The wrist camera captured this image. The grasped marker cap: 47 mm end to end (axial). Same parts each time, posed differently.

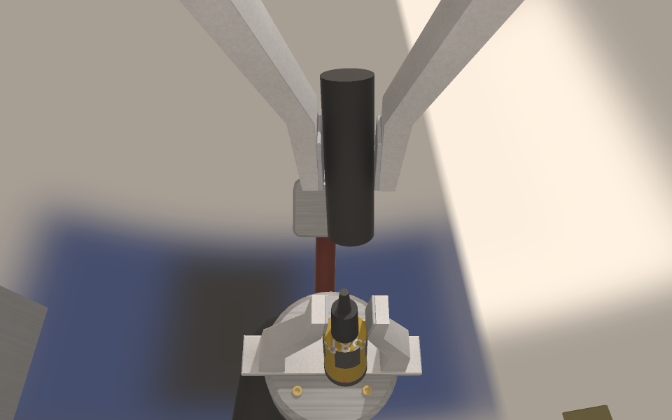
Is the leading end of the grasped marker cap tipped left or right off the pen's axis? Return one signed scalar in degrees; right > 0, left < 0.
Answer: 0.7

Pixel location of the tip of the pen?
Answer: (344, 292)

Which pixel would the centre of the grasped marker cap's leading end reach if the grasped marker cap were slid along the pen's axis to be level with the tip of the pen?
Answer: (351, 292)

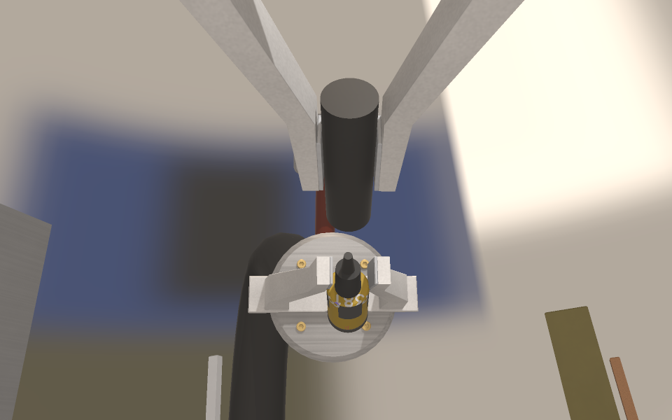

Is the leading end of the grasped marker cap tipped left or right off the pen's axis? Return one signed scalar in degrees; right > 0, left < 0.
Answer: 0.0

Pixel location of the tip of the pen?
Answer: (348, 255)

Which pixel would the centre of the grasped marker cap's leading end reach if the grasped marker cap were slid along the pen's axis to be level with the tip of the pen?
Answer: (348, 255)

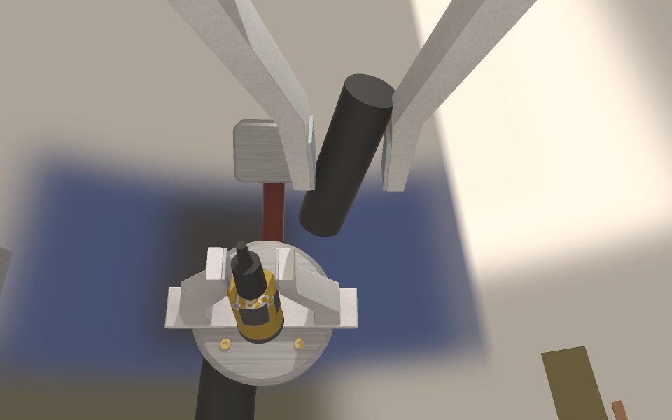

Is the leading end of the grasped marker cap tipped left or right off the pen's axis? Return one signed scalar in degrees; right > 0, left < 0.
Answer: -17.9

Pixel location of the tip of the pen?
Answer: (240, 245)

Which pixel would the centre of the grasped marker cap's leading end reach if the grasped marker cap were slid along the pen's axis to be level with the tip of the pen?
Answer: (320, 226)

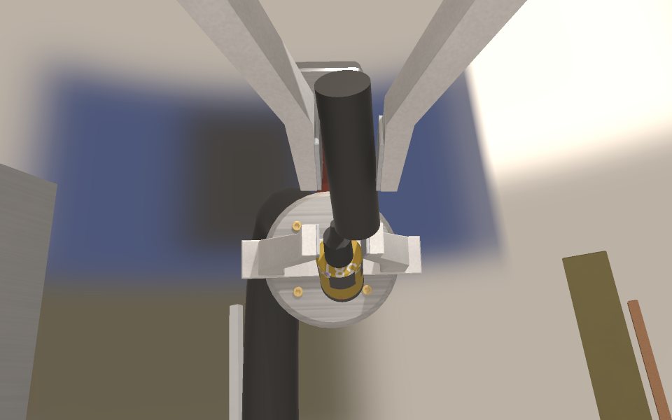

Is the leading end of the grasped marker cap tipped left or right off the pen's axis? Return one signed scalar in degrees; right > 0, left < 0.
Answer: 1.9

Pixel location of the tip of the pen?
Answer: (335, 223)

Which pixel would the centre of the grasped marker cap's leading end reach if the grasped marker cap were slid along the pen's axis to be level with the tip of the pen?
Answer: (357, 232)

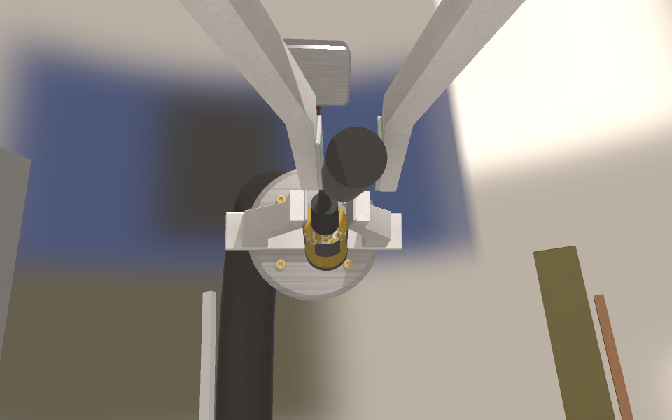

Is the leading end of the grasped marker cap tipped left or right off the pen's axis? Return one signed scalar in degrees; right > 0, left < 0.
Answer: -2.7

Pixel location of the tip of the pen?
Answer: (323, 189)

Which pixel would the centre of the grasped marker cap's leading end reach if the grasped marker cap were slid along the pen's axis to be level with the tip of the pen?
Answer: (342, 187)

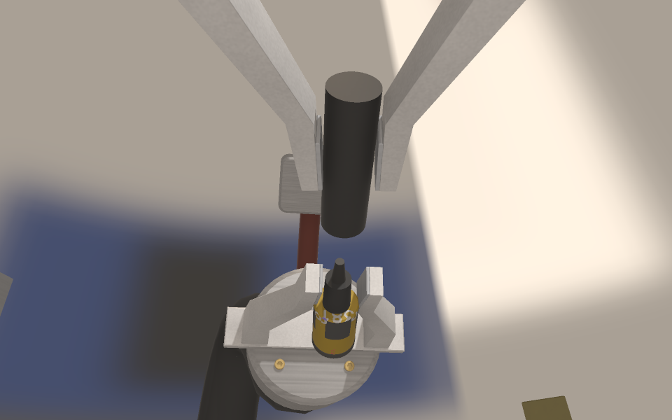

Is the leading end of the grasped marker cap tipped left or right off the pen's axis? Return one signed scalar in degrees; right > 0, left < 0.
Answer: 0.2

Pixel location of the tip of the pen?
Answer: (339, 261)

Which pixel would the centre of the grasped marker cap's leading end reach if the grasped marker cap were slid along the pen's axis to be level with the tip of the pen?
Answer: (339, 262)

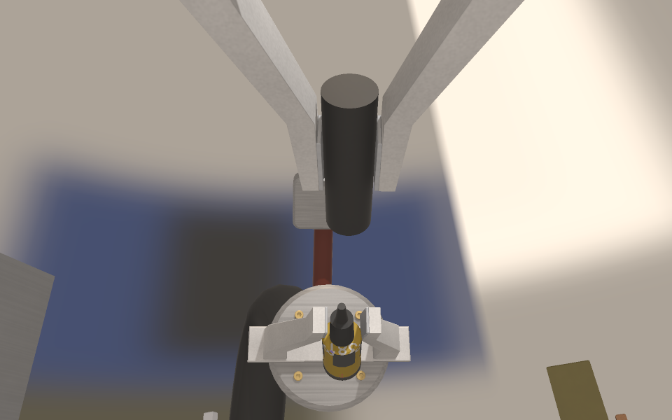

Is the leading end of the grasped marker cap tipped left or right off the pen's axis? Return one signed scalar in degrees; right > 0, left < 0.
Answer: 0.0

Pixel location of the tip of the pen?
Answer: (341, 306)

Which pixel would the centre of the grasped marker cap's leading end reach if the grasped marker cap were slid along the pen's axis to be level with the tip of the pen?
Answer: (347, 304)

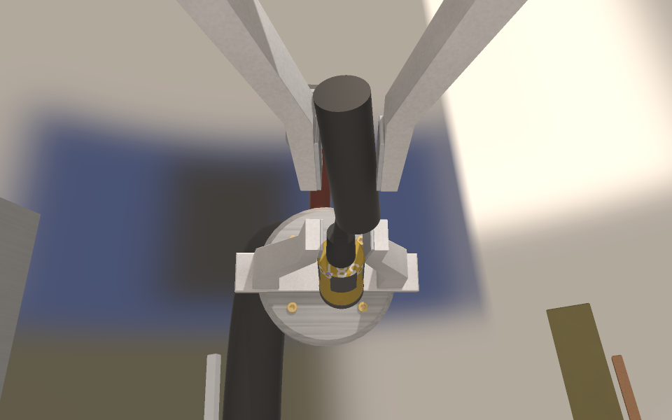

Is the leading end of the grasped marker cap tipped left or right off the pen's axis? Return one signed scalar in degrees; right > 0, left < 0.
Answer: 5.9

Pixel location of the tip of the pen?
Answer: (340, 216)

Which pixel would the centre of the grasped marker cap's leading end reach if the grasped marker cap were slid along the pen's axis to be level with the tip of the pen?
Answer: (358, 218)
